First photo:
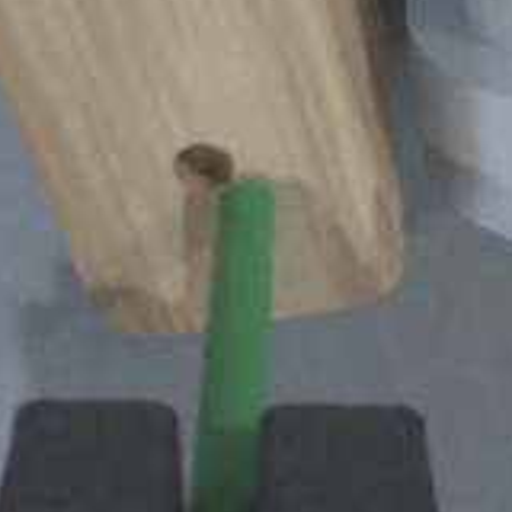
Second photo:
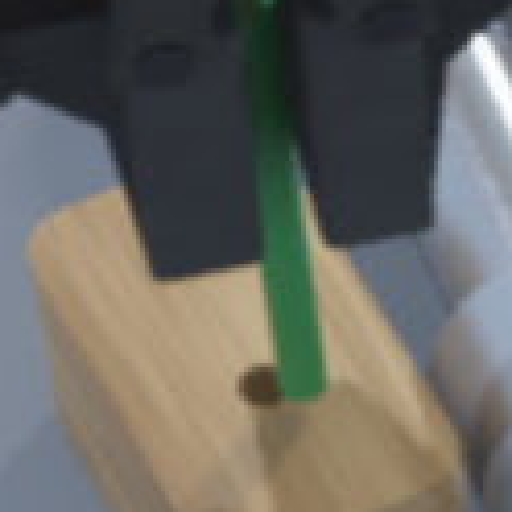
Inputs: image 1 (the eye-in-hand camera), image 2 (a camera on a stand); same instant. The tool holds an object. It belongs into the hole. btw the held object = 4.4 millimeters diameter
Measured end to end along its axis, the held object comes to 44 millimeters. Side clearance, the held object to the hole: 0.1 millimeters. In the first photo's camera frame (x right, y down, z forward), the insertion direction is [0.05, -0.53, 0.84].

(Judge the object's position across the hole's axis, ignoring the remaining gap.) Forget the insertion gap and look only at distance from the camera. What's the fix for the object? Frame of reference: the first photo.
Move it toward the camera.
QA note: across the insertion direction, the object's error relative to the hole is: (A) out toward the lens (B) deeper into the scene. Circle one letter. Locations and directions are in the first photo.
B
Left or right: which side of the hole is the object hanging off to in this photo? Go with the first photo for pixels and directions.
right
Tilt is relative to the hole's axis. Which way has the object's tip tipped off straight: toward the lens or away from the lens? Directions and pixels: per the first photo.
Away from the lens, by 5.8°.
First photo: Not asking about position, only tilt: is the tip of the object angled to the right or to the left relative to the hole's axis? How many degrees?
Right, 0.9 degrees
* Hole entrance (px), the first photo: [203, 167]
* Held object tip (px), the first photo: [246, 204]
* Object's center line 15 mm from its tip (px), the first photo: [236, 347]
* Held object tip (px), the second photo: [303, 383]
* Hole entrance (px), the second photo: [263, 385]
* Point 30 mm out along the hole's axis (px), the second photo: [232, 157]
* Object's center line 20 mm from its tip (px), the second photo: [278, 216]
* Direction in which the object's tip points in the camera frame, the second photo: [0.05, 0.58, 0.81]
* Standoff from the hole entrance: 2 mm
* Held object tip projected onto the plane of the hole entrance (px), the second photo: [305, 395]
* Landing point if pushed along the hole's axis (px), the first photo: [247, 187]
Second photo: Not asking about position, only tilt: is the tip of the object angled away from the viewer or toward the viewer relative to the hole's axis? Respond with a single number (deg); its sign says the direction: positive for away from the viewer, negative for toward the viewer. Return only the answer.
-5.7
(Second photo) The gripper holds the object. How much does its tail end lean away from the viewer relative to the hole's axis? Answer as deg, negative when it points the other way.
5.7
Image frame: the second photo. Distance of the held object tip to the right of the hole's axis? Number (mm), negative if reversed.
3
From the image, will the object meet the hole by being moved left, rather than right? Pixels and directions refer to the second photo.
Yes
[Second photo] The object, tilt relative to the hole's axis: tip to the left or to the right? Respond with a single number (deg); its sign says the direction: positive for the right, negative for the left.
1.0
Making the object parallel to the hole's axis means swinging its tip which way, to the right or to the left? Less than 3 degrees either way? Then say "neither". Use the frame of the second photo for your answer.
neither
